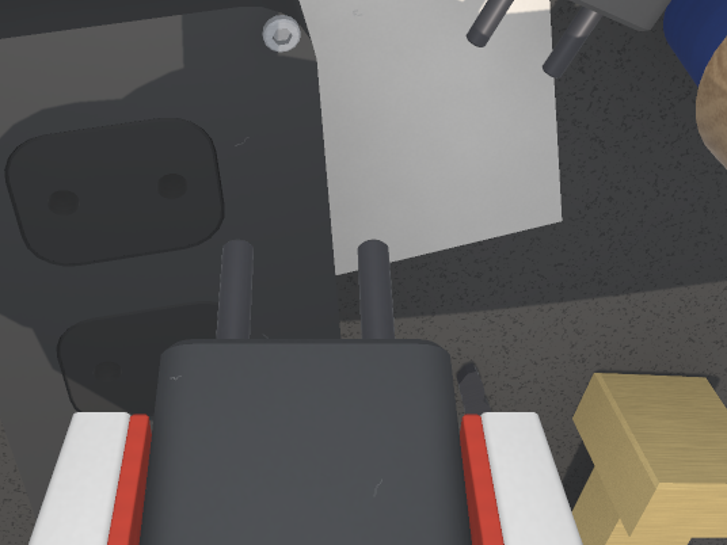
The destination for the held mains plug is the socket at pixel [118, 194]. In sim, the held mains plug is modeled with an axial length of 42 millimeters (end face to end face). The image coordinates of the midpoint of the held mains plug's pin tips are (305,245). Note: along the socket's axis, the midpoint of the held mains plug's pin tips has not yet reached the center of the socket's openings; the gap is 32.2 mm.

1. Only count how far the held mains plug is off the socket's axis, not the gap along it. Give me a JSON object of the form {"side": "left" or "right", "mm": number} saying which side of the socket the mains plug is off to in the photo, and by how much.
{"side": "right", "mm": 28.6}
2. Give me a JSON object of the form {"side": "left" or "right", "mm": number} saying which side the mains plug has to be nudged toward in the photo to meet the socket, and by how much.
{"side": "left", "mm": 28.6}
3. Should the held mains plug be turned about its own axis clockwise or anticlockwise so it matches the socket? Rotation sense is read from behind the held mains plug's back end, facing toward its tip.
Anticlockwise
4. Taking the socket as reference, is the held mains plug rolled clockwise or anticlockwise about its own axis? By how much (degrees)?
3 deg clockwise
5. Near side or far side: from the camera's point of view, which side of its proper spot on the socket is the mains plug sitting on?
Near side
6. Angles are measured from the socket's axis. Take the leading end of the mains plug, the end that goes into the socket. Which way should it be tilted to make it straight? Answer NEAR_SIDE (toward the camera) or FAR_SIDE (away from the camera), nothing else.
FAR_SIDE
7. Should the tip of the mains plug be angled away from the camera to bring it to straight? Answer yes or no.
yes
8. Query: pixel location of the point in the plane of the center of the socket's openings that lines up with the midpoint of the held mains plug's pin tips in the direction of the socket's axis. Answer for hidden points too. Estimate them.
(279,120)
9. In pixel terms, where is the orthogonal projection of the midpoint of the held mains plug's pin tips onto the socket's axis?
(107,333)
